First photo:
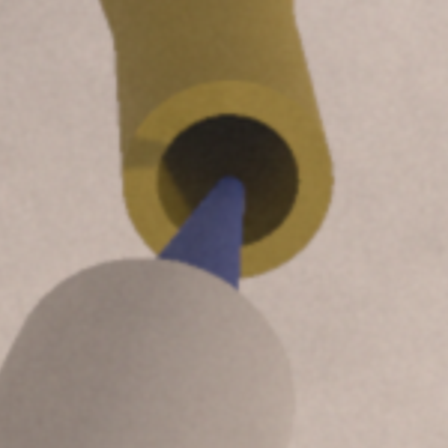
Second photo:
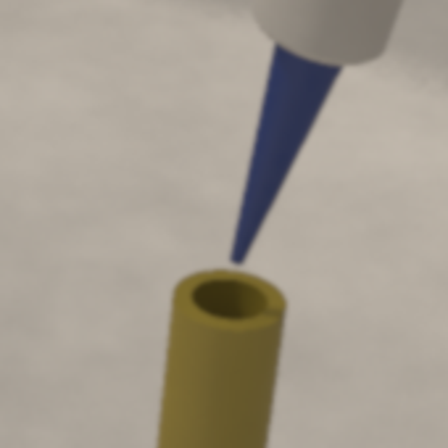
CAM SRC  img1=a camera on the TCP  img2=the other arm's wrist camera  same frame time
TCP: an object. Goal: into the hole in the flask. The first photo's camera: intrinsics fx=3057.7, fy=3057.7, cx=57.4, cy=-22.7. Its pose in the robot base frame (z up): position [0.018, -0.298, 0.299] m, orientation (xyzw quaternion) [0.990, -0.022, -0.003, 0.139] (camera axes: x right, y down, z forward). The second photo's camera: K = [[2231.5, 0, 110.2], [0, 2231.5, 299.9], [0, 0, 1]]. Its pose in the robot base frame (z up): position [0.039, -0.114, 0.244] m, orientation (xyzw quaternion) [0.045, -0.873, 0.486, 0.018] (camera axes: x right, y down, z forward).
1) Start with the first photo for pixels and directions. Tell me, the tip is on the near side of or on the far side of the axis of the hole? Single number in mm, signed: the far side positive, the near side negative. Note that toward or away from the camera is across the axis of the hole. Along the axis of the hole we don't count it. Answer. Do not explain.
-1.9

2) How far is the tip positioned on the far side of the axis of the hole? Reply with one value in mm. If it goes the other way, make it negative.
-1.9
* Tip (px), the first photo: [229, 190]
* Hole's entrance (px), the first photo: [227, 181]
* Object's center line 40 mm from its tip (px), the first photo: [140, 420]
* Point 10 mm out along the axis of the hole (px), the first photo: [235, 229]
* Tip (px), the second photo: [236, 261]
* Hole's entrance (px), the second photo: [229, 299]
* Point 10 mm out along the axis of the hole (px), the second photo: [237, 236]
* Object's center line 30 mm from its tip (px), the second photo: [304, 68]
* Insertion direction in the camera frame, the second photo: [-0.07, 0.85, 0.53]
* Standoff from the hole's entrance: 7.2 mm
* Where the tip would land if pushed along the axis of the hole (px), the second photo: [230, 306]
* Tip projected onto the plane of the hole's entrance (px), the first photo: [224, 157]
